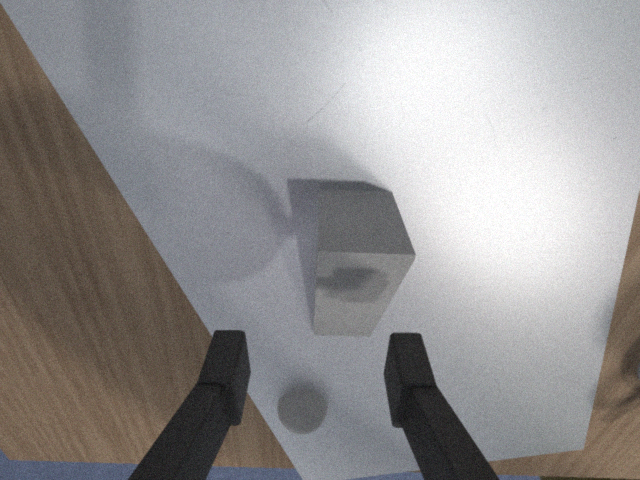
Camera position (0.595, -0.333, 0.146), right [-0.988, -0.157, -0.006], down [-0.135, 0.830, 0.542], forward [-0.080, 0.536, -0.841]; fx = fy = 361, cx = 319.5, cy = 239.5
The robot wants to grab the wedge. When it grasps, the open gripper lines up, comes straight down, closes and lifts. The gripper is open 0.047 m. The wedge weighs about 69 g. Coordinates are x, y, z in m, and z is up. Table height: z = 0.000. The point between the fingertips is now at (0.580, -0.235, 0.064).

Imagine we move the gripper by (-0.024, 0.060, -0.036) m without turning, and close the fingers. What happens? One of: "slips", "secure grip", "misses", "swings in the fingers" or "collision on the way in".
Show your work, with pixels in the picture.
Open fingertips: (301, 378) and (391, 379)
Their height above the table: 0.028 m
Way in: clear.
Between the pads: nothing. They close 0.022 m short of it.
Answer: misses
